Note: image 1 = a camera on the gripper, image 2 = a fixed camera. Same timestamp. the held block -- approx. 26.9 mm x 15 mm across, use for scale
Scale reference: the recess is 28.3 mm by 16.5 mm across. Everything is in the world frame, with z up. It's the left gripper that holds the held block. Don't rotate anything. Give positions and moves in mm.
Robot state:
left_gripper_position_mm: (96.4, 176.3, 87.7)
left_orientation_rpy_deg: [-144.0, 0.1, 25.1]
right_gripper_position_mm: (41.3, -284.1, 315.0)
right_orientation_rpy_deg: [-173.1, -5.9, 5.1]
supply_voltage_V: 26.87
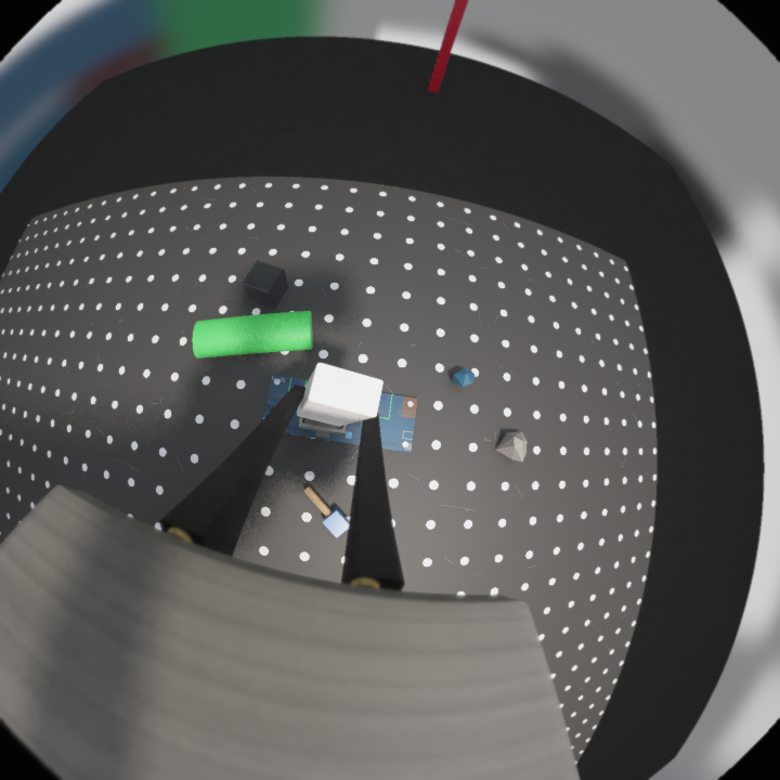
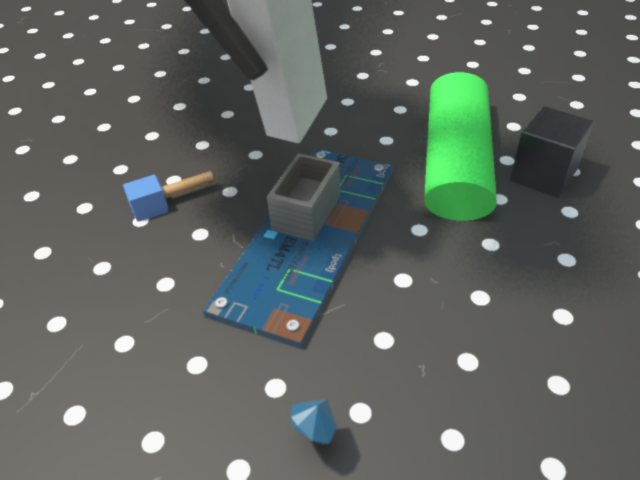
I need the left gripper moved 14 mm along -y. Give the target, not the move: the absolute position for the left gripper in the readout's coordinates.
(96.4, 162.3, 87.7)
